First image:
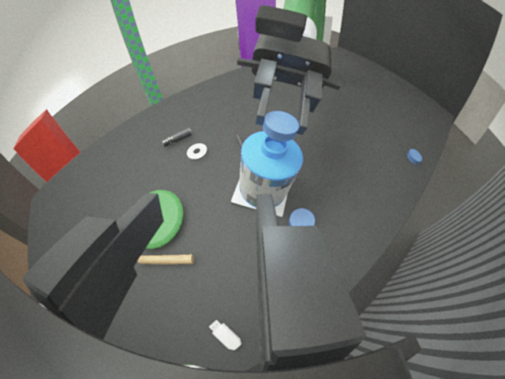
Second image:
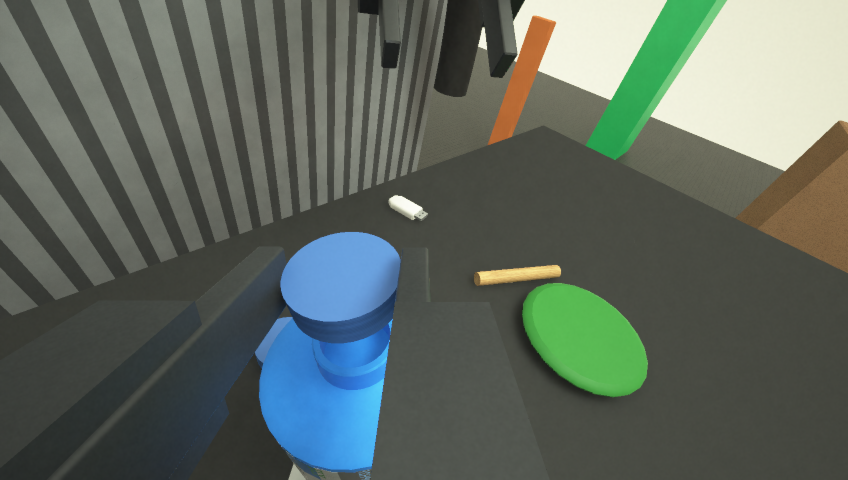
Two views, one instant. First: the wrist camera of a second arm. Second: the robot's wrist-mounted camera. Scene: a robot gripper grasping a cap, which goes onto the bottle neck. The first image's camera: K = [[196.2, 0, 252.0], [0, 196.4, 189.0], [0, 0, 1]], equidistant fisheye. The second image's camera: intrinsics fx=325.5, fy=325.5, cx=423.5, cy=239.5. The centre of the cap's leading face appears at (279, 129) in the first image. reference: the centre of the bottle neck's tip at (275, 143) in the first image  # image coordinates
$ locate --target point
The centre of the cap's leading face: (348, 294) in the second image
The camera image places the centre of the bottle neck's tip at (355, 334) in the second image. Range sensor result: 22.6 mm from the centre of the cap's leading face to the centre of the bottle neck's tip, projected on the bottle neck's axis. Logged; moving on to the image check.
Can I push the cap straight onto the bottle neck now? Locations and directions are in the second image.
No. Move the cap 1.0 mm nearer to the camera. Then slide it straight on.

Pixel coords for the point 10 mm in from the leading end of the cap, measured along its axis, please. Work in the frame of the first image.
(281, 122)

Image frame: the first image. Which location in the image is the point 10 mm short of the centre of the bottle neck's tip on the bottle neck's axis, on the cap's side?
(277, 137)

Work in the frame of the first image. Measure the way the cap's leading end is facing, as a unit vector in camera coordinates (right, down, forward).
[-0.12, 0.50, 0.85]

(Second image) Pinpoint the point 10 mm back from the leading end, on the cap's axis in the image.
(343, 274)

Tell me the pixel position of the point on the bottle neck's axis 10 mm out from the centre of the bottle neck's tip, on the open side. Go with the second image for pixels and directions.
(352, 319)

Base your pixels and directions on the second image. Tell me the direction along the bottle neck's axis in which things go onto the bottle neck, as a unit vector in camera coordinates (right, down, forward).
[-0.04, 0.75, 0.66]

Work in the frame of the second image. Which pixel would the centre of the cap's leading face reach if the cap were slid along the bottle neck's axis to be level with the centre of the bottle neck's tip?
(355, 332)

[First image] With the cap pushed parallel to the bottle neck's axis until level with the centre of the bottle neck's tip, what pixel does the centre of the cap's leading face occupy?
(275, 143)
